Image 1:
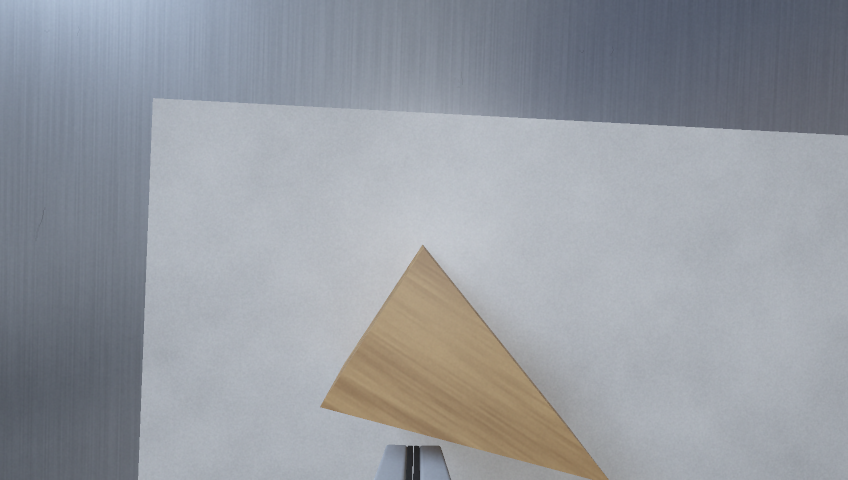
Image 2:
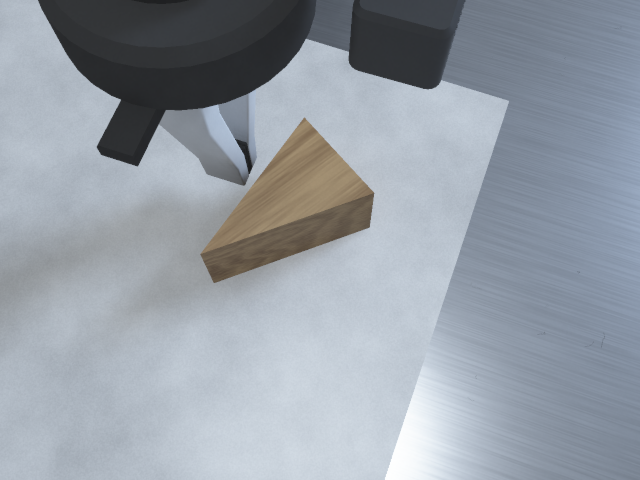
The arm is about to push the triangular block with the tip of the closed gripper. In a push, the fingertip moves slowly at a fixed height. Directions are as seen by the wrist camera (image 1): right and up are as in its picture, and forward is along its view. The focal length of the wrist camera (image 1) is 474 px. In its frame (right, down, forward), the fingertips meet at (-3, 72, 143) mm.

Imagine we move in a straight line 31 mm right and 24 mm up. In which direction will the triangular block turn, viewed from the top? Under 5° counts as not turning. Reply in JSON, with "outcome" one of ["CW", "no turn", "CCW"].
{"outcome": "CCW"}

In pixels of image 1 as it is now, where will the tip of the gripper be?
(516, 399)

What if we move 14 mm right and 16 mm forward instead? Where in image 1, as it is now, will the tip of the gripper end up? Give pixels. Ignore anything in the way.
(454, 453)

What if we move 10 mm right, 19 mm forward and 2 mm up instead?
(444, 444)
